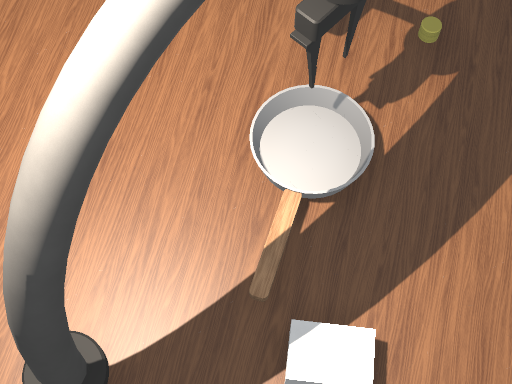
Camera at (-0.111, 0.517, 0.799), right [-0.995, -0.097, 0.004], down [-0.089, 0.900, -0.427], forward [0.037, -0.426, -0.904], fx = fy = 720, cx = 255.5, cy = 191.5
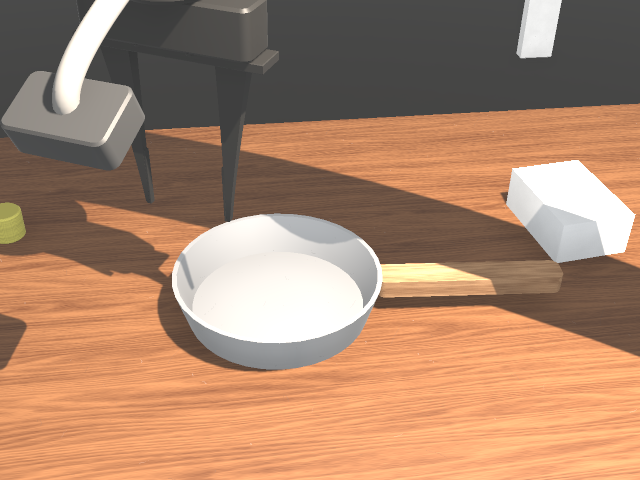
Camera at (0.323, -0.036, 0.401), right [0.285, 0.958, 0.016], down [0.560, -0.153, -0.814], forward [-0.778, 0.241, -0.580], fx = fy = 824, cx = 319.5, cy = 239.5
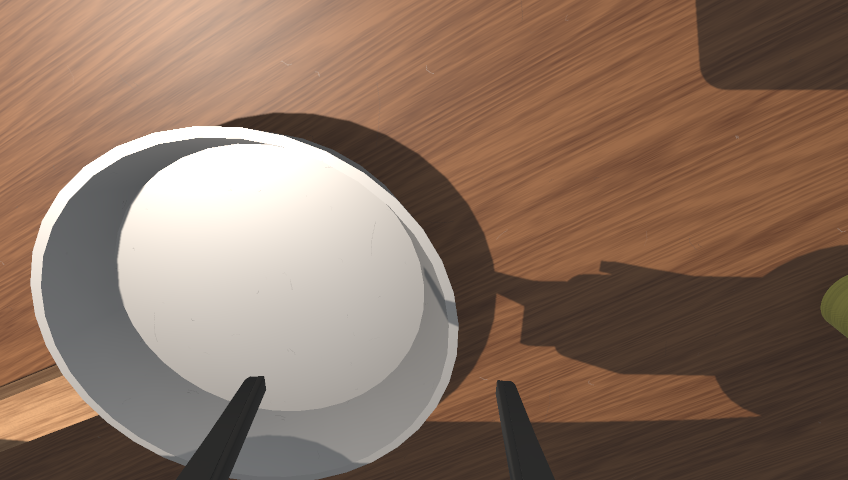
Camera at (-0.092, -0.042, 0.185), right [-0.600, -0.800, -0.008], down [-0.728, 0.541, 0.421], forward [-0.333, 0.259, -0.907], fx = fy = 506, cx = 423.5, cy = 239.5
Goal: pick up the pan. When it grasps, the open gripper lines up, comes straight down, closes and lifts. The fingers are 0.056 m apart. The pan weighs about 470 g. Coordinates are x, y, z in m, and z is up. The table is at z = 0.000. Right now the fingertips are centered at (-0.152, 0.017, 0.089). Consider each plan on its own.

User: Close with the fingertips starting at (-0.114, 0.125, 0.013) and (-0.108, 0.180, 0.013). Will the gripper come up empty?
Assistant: Yes

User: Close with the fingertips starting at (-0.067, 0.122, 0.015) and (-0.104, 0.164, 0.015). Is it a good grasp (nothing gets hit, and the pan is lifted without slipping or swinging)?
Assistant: No

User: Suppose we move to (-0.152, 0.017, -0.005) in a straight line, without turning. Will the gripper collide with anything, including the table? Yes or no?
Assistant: Yes
